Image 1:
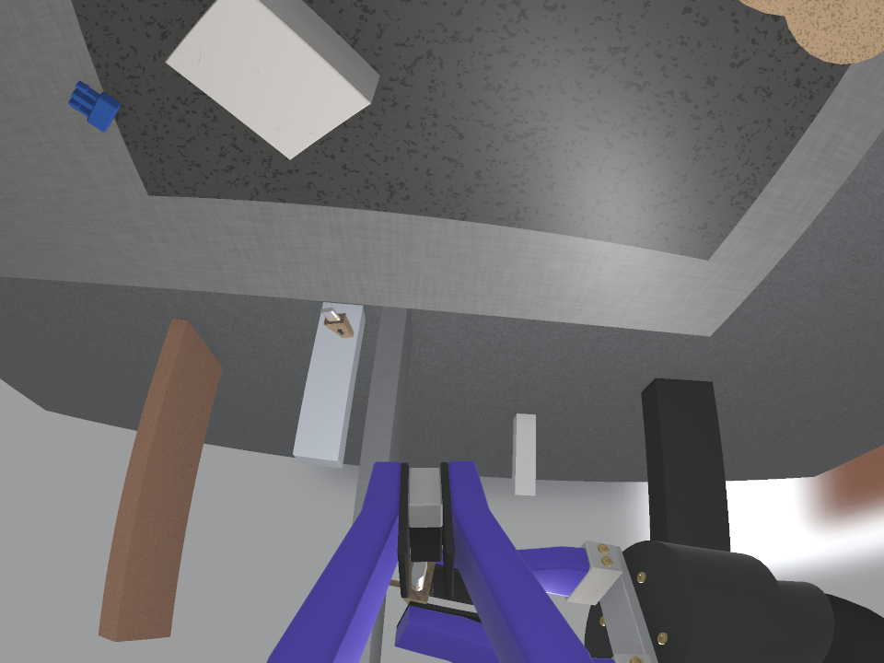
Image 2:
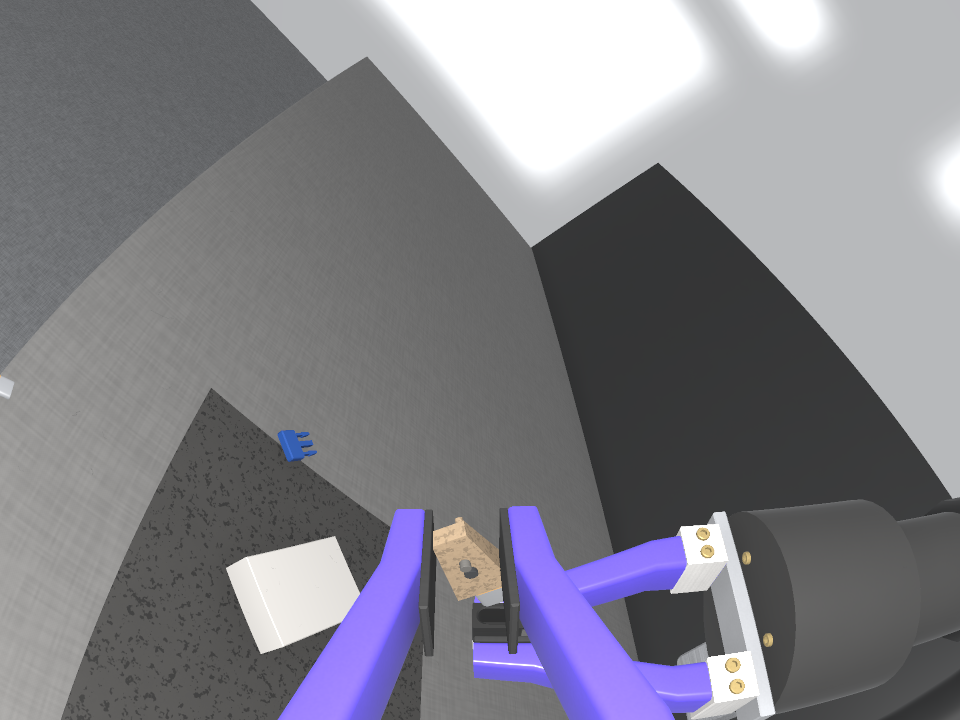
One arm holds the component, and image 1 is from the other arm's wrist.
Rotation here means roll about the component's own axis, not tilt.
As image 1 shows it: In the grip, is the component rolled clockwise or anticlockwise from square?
Clockwise
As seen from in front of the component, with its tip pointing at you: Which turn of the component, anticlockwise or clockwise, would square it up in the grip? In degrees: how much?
Anticlockwise, 7.5°
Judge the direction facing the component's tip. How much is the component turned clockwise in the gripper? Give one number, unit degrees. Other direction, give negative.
7.5
